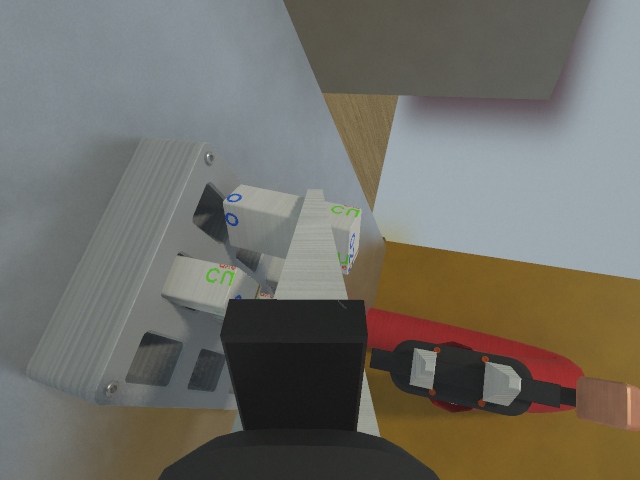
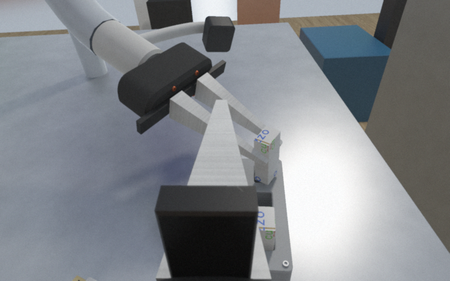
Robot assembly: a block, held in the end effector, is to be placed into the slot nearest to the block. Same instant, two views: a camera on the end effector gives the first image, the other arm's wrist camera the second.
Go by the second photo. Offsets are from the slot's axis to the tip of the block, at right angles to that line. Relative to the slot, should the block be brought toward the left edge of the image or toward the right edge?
It should be brought toward the left edge.
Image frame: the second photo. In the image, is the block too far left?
No
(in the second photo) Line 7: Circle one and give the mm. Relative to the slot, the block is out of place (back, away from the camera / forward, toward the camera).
Forward, toward the camera, 6.1 mm
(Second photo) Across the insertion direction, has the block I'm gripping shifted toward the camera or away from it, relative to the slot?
It has shifted toward the camera.
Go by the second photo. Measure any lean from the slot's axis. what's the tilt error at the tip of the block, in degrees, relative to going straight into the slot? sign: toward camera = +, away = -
-4°
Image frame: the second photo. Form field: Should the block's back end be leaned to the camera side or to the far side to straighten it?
The back end should be leaned 4° to the far side.
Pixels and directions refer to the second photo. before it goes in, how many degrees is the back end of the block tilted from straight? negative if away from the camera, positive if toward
+4°
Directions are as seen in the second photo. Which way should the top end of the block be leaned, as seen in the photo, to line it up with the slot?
Right
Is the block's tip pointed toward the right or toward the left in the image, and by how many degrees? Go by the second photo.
Toward the right, 2°
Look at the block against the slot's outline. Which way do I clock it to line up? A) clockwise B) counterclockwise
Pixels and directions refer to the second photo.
B
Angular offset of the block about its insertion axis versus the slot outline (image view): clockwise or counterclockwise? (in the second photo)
clockwise
